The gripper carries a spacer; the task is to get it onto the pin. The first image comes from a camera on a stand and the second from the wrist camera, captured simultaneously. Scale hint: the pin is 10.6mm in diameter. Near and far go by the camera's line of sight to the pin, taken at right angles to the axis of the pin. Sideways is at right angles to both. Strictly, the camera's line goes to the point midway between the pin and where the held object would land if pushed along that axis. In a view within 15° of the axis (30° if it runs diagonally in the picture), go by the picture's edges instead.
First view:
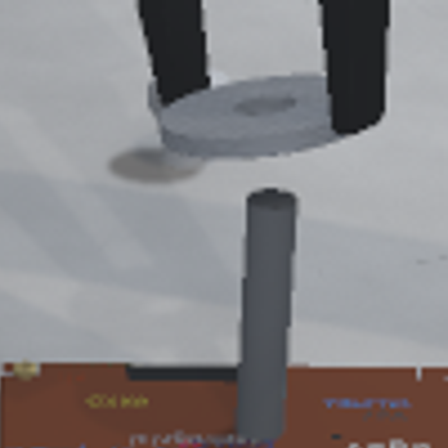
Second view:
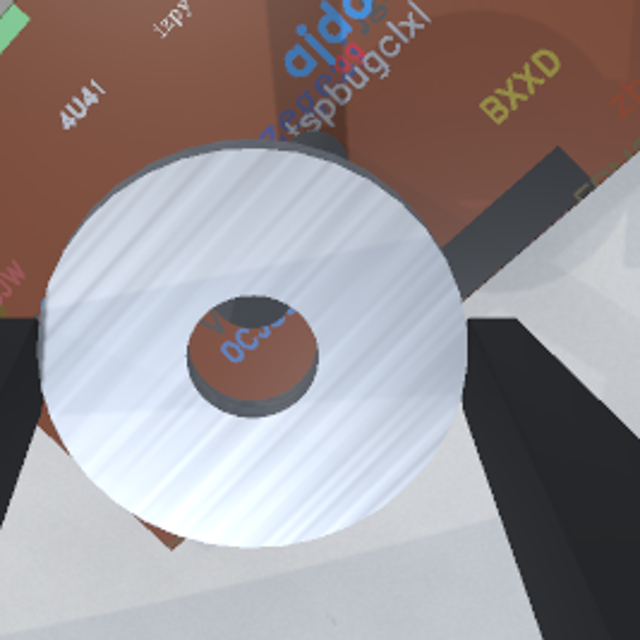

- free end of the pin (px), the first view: (272, 199)
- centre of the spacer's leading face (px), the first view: (266, 126)
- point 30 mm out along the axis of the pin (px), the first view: (280, 57)
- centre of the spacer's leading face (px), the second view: (252, 341)
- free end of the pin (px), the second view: (249, 286)
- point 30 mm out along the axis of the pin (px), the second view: (188, 398)
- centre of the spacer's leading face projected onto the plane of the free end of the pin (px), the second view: (276, 292)
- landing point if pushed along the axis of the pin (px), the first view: (263, 193)
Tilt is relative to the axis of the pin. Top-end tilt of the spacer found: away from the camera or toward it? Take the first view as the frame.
The top end is tilted 6° away from the camera.
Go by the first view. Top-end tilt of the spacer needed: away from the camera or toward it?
The top end needs tilting 6° toward the camera.
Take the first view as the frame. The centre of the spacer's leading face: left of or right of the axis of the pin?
left
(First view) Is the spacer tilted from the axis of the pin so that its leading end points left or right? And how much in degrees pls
9° right
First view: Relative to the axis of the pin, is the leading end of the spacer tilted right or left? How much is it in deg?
9° right
